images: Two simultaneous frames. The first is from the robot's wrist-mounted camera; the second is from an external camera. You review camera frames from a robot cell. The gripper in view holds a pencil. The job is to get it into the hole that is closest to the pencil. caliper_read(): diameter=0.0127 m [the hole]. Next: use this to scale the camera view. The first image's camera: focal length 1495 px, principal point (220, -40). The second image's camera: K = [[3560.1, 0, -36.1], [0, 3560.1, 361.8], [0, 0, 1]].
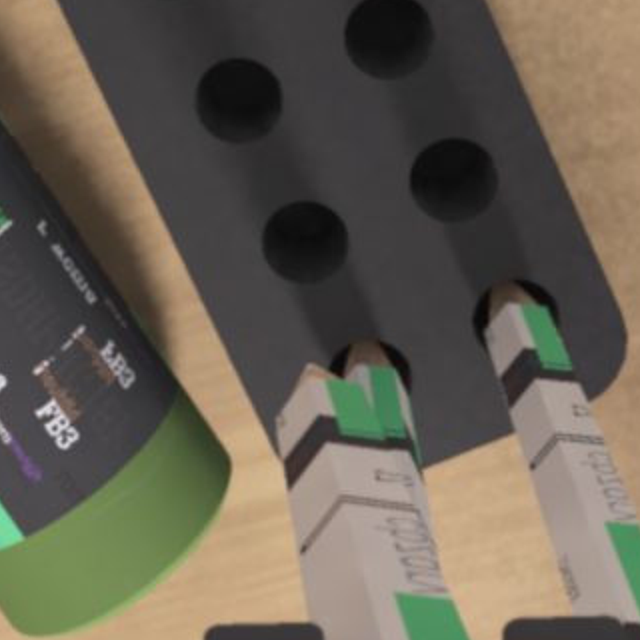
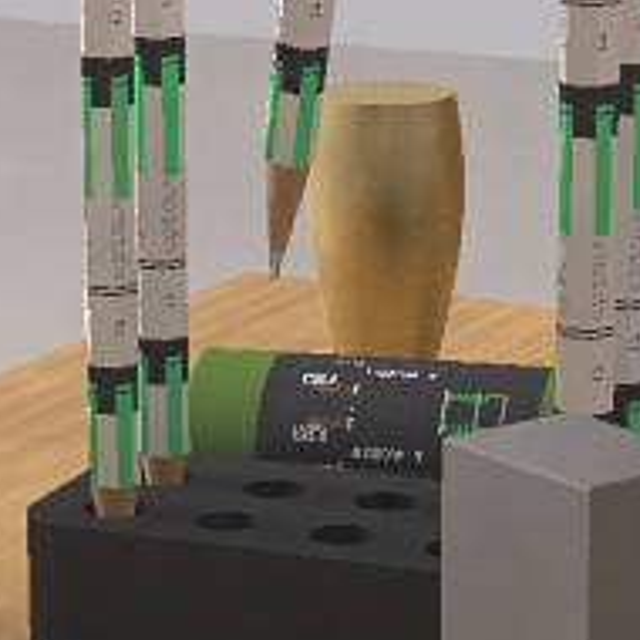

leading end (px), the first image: (311, 368)
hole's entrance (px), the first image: (305, 242)
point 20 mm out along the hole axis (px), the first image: (307, 297)
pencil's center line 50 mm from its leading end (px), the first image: (351, 505)
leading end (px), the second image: (273, 279)
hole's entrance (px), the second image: (273, 488)
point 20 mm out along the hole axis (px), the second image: (272, 389)
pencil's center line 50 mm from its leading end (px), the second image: (303, 35)
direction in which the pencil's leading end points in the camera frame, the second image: [-0.07, 0.90, 0.44]
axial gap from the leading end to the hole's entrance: 42.0 mm
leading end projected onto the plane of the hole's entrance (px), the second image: (275, 489)
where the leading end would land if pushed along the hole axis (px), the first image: (305, 239)
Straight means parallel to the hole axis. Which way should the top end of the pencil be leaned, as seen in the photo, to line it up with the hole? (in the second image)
Left
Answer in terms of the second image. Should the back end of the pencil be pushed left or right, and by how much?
Left, 7°
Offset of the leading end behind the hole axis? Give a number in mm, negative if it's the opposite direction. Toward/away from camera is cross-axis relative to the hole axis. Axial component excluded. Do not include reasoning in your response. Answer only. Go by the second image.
-0.3
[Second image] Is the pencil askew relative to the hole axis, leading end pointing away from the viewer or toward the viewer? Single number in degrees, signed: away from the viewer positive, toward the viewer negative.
11
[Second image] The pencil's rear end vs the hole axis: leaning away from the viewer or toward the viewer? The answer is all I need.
toward
